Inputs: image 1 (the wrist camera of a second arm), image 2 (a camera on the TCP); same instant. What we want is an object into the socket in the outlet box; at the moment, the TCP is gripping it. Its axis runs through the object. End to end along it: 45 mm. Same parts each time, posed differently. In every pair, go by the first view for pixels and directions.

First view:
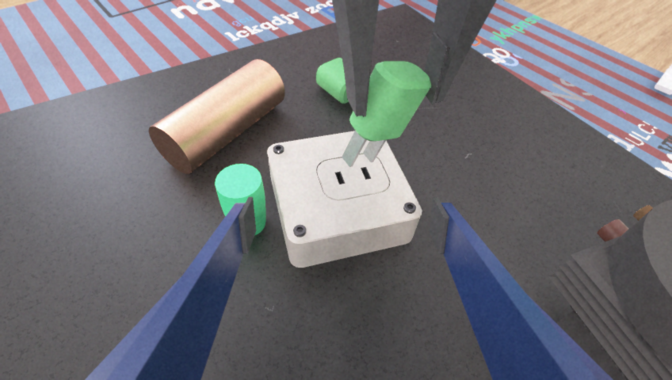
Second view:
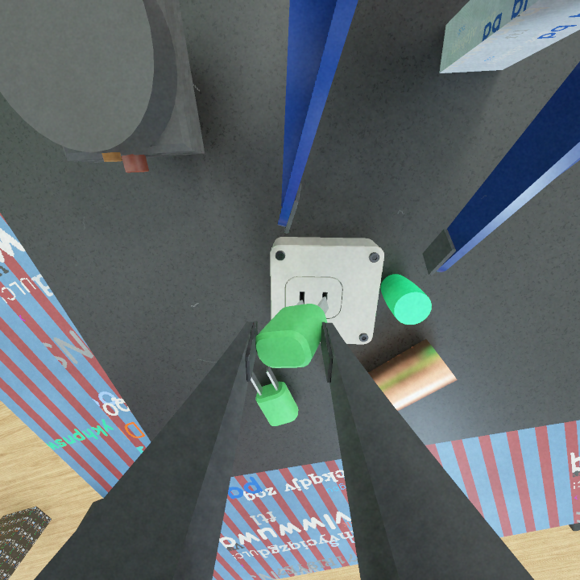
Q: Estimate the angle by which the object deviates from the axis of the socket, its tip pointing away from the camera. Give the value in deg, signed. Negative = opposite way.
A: -9
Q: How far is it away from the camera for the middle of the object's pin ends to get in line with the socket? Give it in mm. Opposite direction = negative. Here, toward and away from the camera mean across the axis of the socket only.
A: 2.4
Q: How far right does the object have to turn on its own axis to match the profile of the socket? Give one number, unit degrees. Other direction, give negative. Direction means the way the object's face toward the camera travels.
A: -18
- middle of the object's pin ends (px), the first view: [357, 160]

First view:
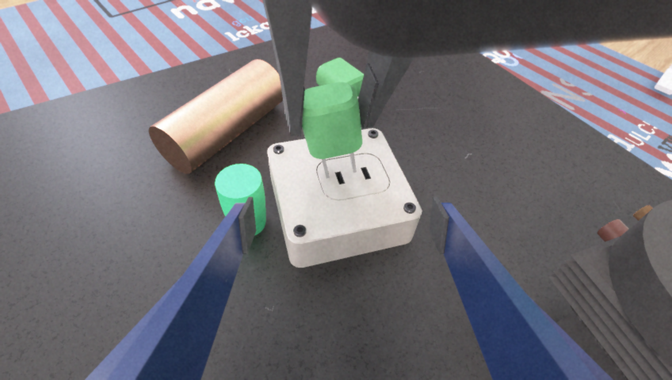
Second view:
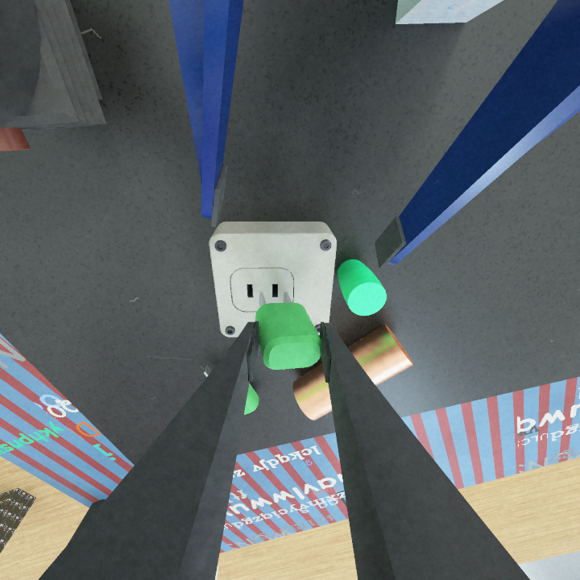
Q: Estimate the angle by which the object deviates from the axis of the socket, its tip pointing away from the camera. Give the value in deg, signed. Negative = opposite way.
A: 4
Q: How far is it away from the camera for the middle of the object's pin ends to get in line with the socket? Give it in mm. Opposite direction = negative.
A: -1.0
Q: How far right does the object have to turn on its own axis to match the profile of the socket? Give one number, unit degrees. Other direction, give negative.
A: 7
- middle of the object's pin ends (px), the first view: [340, 170]

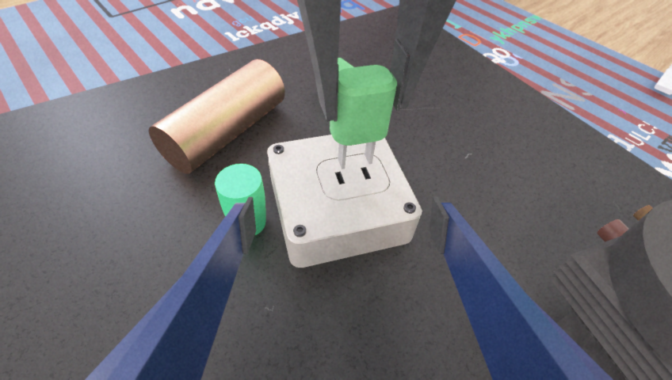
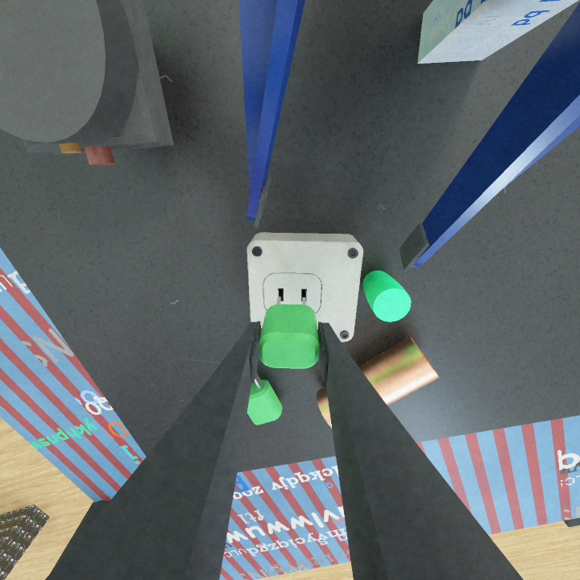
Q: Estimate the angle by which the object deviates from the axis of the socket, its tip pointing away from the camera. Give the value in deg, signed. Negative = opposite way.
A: 0
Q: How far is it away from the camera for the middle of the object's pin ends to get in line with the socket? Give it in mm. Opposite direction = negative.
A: -0.2
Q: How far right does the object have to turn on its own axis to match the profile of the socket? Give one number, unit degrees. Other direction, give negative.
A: 0
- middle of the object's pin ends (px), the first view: [354, 162]

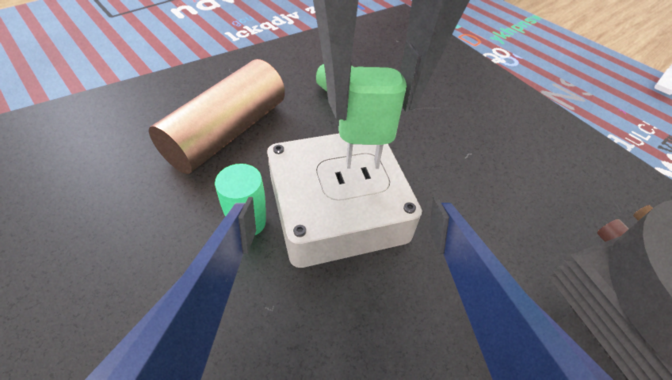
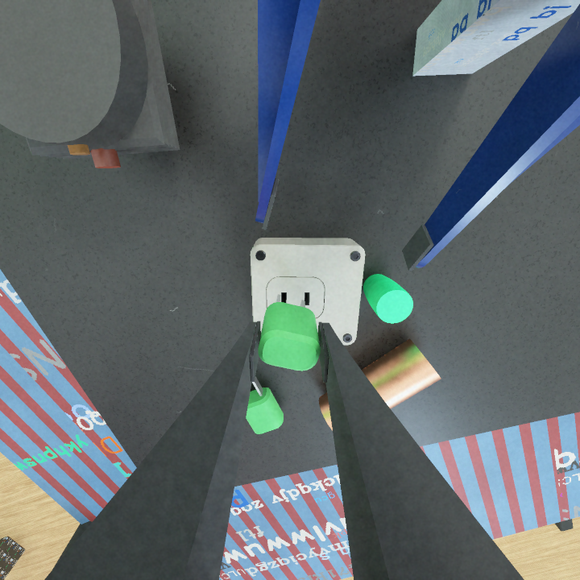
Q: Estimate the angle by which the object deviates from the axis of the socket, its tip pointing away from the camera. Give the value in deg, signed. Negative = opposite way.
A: -3
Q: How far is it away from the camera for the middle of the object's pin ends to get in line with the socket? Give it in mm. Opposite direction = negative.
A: 0.1
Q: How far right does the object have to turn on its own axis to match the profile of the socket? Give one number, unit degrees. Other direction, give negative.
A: 14
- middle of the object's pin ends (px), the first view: [362, 164]

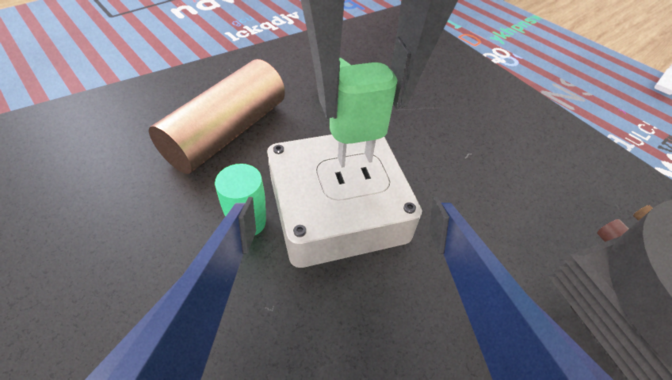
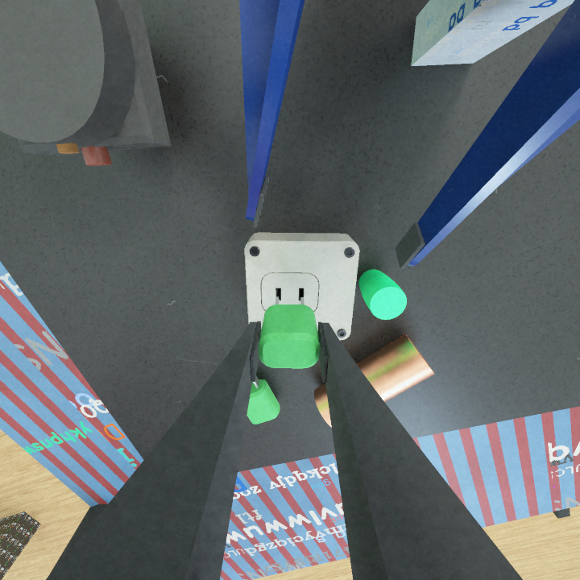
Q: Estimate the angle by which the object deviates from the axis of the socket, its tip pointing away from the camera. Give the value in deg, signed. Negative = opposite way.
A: 0
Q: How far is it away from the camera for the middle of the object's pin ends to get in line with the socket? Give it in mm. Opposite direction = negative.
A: 0.0
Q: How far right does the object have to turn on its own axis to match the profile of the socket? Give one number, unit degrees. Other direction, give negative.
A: 0
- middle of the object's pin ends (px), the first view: [354, 160]

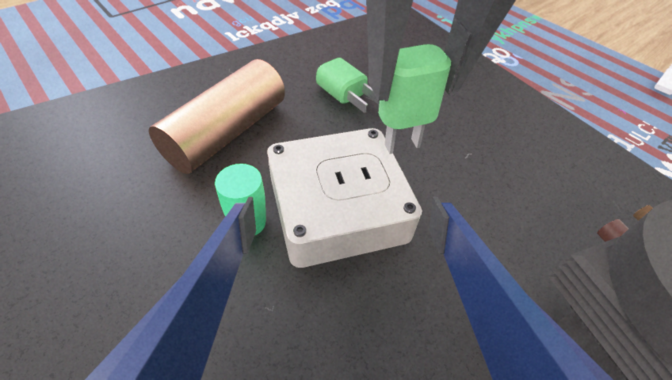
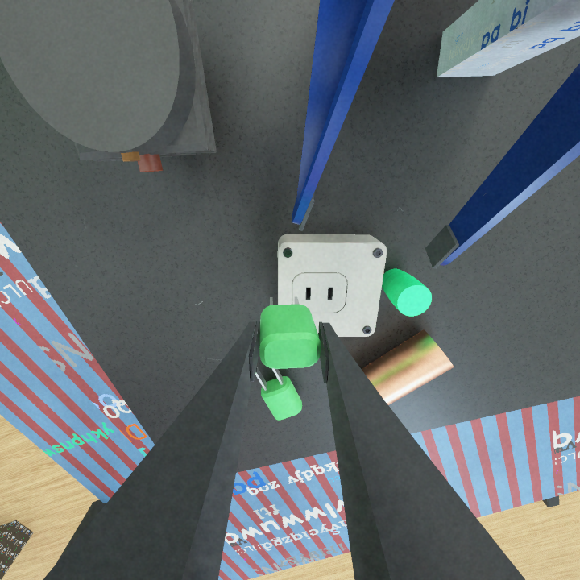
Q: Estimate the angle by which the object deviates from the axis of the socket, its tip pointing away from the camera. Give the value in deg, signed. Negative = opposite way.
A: 1
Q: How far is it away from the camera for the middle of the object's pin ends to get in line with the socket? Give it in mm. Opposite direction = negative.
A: -7.6
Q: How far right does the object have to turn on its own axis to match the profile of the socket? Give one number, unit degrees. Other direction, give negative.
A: 0
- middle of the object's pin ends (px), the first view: [402, 146]
